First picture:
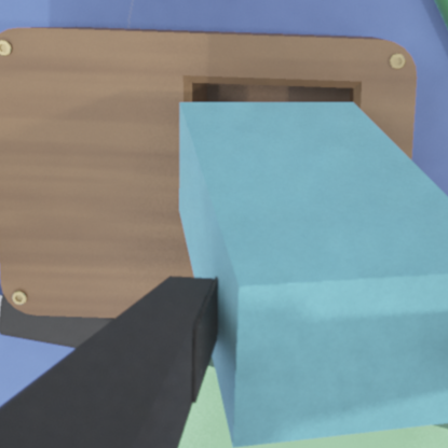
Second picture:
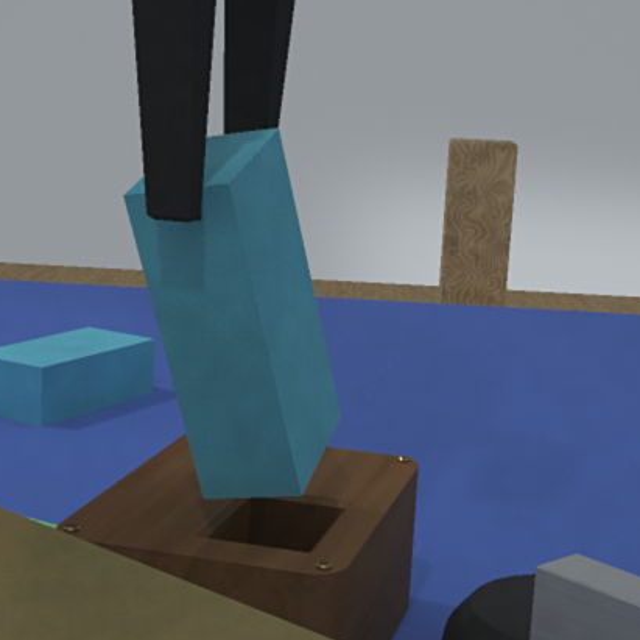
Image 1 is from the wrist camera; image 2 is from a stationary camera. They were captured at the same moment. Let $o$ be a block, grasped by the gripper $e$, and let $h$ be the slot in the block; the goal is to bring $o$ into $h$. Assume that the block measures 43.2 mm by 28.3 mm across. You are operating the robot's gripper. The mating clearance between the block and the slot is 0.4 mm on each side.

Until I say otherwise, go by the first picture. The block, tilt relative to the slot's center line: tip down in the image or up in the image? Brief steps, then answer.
Tip at (266, 156)
50 mm back along its center line: (315, 245)
If it were straight, that would be at (246, 200)
The difference has a component of 48.6 px down in the image
At about 5.03 px/mm, that's 48.6 / 5.03 = 9.7 mm
Its rear end leans asin(9.7 / 50) = 11° that way, so its tip points up in the image
Answer: Up
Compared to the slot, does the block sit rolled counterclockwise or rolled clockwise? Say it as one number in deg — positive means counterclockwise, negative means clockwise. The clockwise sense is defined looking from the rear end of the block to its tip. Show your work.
Across its tip, its midline runs from (179, 157) to (348, 155)
Matched to the slot, that would run from (179, 159) to (348, 153)
So it's rolled about 1° clockwise
Answer: -1
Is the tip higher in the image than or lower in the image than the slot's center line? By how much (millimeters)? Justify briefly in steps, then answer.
Tip at (266, 156), slot at (271, 139)
Gap along the axis ≈ 17.7 mm
Pushed straight in, it lands at (270, 145)
Its miss has a component of 6.1 px down in the image
Scale that way ≈ 3.61 px/mm
Offset = 6.1 / 3.61 = 1.7 mm
Answer: Lower, 1.7 mm
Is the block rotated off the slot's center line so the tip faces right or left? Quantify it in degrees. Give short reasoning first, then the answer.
Tip at (266, 156)
50 mm back along its center line: (315, 245)
If it were straight, that would be at (246, 200)
The difference has a component of 67.0 px right
At about 5.2 px/mm, that's 67.0 / 5.2 = 12.9 mm
Its rear end leans asin(12.9 / 50) = 15° that way, so its tip points left
Answer: Left, 15°
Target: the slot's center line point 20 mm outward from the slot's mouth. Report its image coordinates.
(266, 151)
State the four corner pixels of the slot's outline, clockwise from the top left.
(190, 83), (354, 88), (349, 194), (191, 188)
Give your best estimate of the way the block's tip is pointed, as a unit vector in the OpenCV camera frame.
[-0.25, -0.41, 0.88]
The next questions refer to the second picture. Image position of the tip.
(274, 456)
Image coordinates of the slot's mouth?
(277, 517)
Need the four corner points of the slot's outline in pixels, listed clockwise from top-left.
(203, 534), (251, 489), (345, 502), (306, 549)
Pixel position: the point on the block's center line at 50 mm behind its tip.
(236, 294)
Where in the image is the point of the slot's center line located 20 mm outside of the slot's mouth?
(280, 449)
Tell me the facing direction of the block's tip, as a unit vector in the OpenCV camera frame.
[0.20, 0.90, 0.39]
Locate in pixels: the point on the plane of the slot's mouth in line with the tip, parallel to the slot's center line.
(271, 516)
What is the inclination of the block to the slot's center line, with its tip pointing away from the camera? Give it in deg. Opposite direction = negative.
12
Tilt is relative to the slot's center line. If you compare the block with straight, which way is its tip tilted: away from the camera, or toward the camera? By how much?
Away from the camera, 12 degrees
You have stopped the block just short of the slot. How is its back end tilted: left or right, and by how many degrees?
Left, 14°
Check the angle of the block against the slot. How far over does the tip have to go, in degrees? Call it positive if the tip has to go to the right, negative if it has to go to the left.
-14°
